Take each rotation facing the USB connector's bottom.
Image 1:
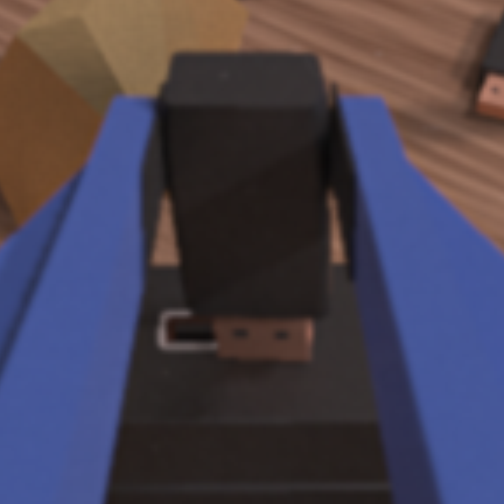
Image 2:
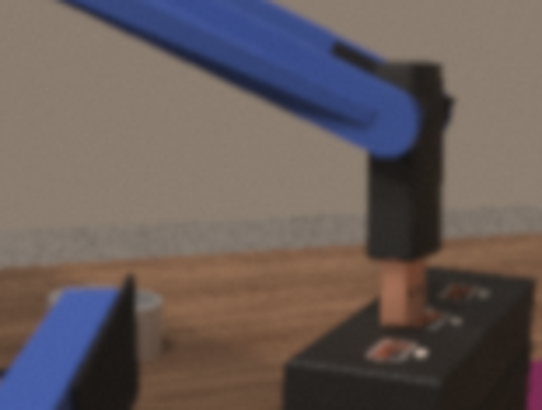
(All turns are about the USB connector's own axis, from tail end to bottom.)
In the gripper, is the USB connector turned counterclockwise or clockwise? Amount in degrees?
5° counterclockwise
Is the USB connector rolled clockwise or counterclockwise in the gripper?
Counterclockwise
